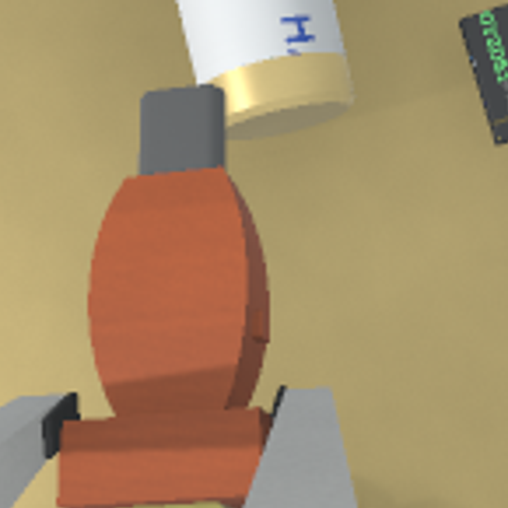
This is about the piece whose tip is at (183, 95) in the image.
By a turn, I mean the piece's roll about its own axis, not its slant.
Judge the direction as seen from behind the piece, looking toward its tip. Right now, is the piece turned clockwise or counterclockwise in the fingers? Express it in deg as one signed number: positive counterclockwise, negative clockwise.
10
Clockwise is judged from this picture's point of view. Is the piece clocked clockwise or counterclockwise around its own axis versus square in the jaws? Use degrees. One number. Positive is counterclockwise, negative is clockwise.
10
